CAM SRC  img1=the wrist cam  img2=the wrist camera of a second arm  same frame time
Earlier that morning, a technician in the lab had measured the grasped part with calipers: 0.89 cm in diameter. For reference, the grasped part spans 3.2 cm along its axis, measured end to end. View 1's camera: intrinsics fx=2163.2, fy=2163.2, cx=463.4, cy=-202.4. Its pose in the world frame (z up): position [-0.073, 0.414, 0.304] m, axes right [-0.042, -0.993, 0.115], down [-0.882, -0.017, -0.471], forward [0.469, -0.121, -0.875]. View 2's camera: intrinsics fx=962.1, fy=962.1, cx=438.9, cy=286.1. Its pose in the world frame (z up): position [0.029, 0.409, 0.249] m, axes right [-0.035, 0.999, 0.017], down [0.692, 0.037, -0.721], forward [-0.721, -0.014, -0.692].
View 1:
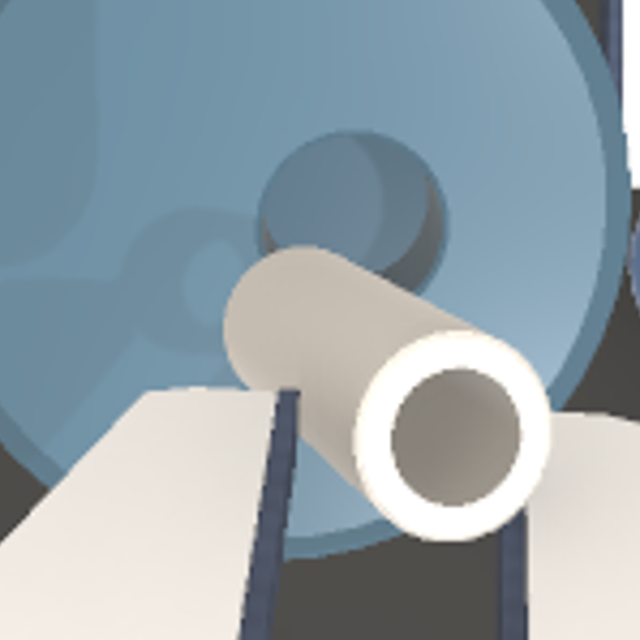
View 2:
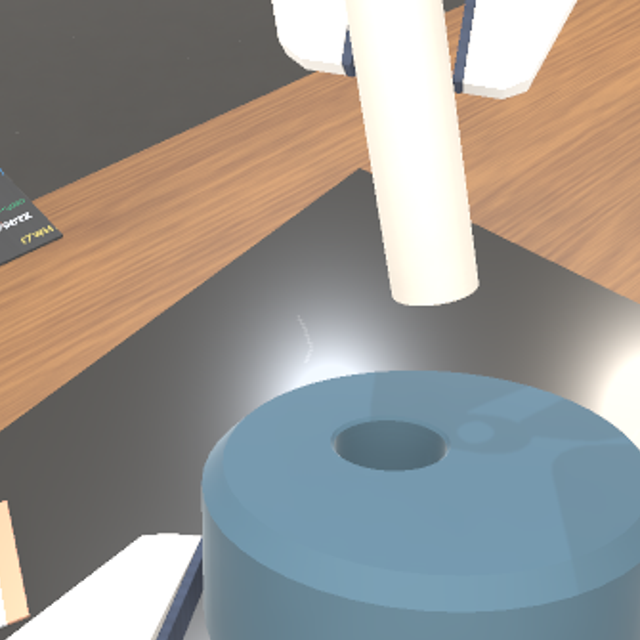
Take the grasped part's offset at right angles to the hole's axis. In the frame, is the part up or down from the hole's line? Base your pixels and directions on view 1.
It's down from the line in the frame.
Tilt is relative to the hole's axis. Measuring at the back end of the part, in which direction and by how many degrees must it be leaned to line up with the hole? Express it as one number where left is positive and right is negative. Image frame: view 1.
+11°
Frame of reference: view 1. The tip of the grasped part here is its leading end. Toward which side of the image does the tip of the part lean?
Left
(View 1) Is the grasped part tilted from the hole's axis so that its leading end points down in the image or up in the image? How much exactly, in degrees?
down, 3°
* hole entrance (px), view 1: [352, 227]
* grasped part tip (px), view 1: [300, 325]
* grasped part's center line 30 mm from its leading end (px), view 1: [444, 428]
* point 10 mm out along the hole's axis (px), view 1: [359, 255]
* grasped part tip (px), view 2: [435, 289]
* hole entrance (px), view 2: [390, 441]
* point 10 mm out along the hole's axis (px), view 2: [395, 351]
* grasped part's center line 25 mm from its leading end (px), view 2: [398, 38]
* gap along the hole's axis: 16 mm
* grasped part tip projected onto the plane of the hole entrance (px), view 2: [426, 431]
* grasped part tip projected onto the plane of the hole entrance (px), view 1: [296, 273]
